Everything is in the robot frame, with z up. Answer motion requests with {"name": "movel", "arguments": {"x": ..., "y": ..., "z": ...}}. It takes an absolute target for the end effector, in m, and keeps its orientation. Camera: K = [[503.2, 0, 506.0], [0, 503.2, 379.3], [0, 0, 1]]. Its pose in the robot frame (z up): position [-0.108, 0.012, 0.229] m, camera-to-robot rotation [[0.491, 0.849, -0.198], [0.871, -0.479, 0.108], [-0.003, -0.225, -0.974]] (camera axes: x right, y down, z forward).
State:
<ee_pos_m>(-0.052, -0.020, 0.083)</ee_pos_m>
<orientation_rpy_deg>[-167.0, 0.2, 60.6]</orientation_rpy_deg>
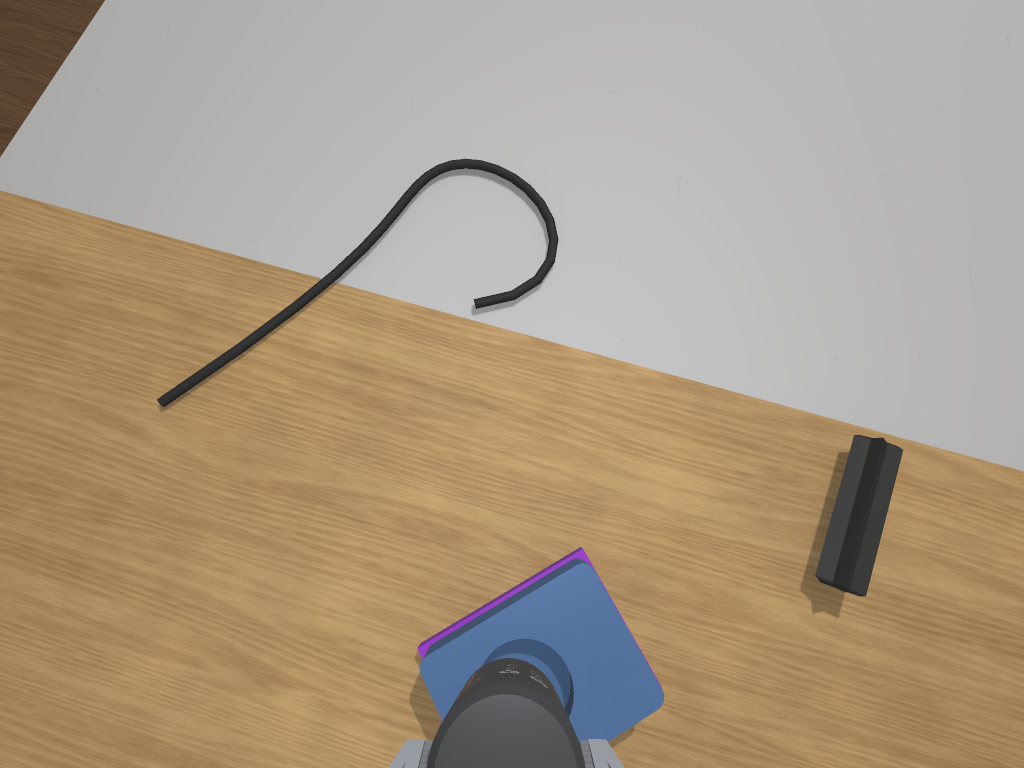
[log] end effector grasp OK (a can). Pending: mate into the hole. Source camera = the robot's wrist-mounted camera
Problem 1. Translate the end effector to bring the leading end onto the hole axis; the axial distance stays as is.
{"name": "movel", "arguments": {"x": -0.049, "y": -0.015, "z": 0.083}}
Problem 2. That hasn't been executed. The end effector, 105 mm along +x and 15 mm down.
{"name": "movel", "arguments": {"x": 0.053, "y": -0.020, "z": 0.068}}
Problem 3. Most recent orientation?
[-167.0, 0.2, 60.6]
